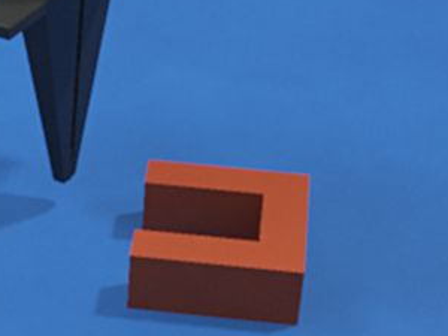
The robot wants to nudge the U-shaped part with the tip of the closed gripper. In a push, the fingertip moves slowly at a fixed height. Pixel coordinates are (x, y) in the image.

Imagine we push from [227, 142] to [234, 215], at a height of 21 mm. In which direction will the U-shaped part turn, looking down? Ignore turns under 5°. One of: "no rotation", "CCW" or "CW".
no rotation
